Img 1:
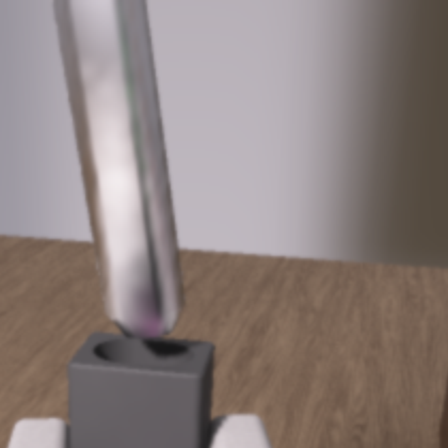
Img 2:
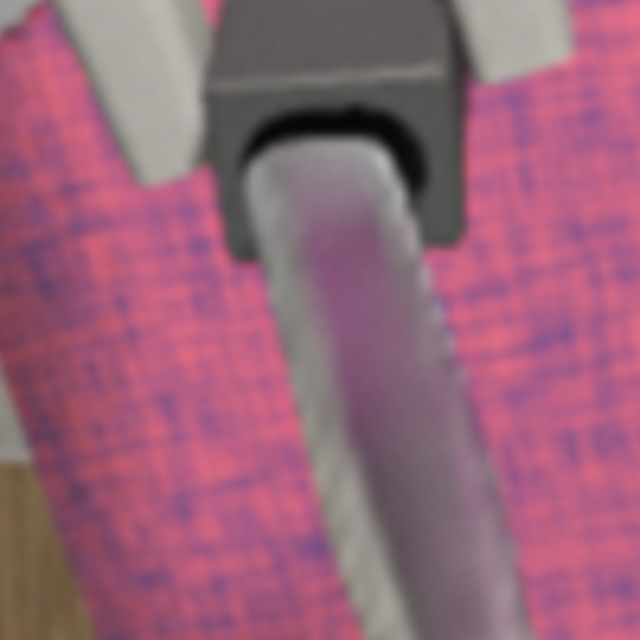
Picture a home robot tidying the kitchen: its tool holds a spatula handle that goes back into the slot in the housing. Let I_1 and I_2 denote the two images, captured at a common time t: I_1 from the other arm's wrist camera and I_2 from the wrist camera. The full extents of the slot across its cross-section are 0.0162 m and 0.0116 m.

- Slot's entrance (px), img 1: (143, 352)
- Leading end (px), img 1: (149, 333)
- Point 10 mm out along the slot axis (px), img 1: (144, 289)
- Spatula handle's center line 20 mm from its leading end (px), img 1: (128, 199)
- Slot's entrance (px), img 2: (334, 170)
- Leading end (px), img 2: (315, 168)
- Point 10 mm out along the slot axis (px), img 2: (328, 220)
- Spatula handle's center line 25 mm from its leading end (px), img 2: (353, 300)
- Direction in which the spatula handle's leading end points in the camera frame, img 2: [-0.22, -0.62, 0.75]
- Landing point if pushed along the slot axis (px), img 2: (317, 149)
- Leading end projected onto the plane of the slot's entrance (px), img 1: (148, 357)
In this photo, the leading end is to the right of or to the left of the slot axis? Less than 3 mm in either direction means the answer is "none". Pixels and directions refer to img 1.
none
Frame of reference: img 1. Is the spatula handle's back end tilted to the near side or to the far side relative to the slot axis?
Far side
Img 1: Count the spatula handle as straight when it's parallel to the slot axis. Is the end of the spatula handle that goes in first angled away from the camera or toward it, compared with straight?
toward
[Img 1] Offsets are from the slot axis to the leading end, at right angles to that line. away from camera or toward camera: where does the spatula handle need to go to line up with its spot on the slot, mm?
away from camera, 2.2 mm
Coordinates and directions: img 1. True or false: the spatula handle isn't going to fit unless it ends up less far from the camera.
False
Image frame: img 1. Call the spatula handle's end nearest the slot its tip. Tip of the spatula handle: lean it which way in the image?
Left
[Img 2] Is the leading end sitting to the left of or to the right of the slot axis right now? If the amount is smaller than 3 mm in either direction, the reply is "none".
none
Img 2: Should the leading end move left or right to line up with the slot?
Right
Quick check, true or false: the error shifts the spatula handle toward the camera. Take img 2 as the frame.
True
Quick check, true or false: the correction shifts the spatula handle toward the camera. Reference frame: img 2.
False
